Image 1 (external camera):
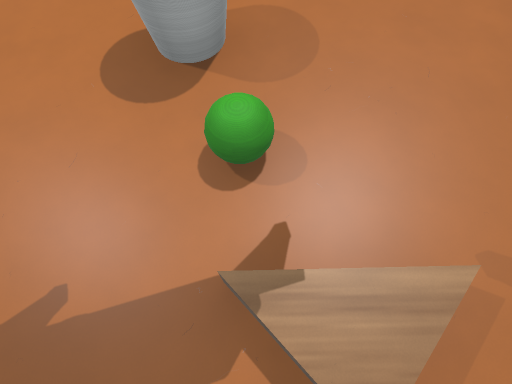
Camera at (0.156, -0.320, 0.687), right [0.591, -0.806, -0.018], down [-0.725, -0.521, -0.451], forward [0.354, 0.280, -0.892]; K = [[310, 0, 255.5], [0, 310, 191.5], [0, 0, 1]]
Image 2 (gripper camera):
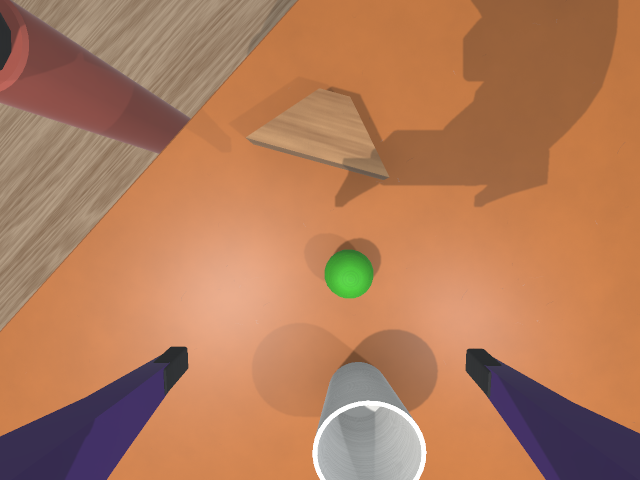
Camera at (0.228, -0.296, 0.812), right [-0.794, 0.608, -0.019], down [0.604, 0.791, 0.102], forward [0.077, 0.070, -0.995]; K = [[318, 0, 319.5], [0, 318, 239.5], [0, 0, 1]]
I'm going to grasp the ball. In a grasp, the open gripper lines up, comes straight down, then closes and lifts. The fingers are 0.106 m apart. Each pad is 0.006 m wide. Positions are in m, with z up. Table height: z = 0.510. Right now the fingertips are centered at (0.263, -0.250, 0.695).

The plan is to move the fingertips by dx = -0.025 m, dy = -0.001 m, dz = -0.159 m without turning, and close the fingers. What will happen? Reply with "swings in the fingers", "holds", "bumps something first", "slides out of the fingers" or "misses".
slides out of the fingers

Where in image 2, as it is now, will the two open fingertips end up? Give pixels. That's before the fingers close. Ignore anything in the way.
(287, 255) and (408, 255)

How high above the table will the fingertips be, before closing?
0.026 m

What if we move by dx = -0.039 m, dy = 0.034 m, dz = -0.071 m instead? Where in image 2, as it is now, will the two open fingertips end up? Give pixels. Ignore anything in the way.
(323, 309) and (500, 310)

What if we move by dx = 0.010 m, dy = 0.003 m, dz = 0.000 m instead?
(173, 379) and (448, 382)
